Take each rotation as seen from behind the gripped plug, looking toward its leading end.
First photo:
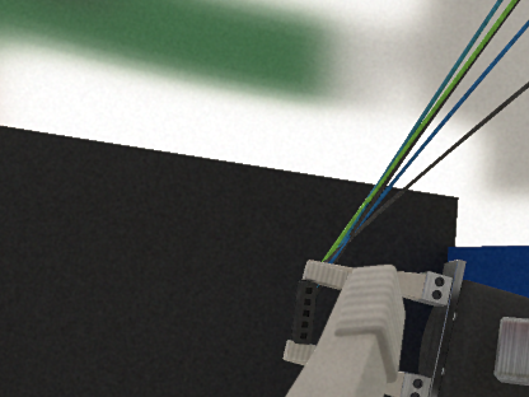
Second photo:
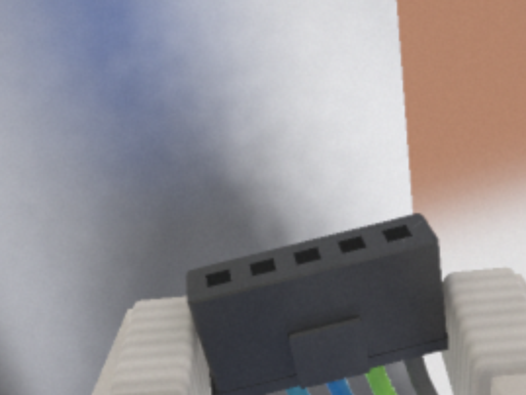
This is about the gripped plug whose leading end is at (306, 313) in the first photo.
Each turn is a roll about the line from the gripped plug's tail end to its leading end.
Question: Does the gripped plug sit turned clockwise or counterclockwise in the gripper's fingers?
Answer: Clockwise

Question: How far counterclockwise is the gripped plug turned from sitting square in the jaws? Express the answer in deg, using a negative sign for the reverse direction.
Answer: -8
